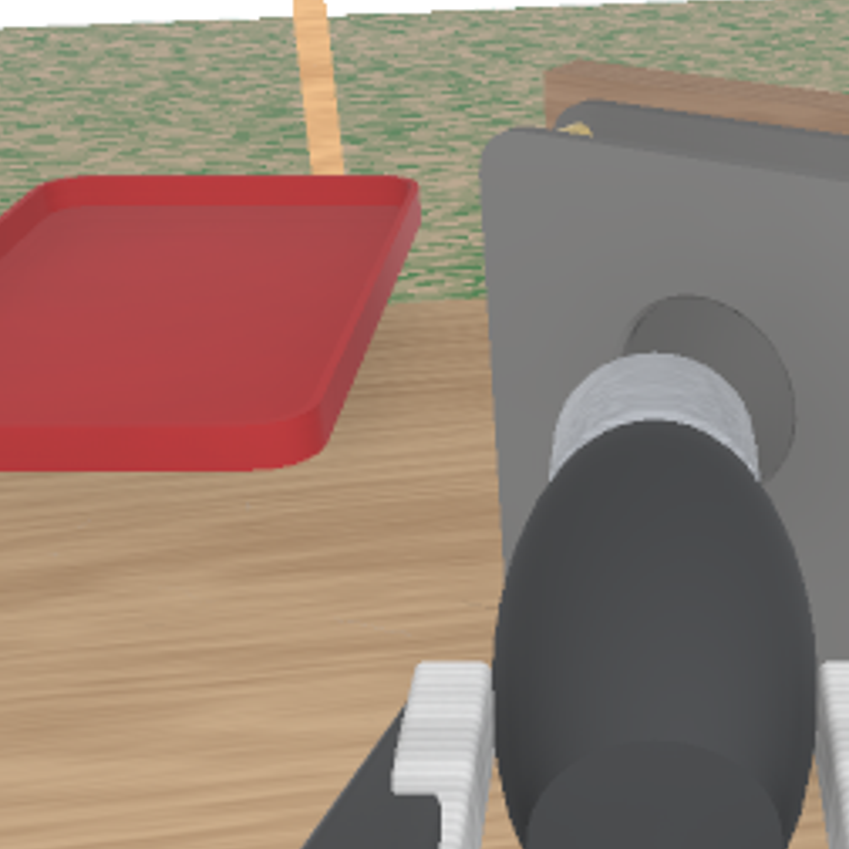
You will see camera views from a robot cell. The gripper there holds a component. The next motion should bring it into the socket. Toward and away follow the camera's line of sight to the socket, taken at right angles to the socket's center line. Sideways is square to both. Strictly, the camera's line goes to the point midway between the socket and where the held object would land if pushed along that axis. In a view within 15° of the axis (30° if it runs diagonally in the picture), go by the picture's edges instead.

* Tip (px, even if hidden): [654, 444]
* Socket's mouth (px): [701, 399]
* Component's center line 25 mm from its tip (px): [654, 525]
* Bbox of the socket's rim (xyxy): [616, 301, 790, 492]
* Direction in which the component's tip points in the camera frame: [0.00, -0.53, 0.85]
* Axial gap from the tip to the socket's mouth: 12 mm
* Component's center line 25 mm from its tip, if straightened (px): [554, 514]
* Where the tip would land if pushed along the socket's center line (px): [697, 414]
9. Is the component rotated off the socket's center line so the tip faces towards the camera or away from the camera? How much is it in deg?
25° away
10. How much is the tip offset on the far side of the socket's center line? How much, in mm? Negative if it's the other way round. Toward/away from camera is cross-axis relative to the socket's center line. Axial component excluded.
+2
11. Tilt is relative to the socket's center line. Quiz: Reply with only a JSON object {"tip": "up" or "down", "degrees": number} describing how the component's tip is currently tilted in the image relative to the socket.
{"tip": "up", "degrees": 19}
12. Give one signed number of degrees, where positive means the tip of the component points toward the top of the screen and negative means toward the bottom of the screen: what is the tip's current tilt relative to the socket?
19
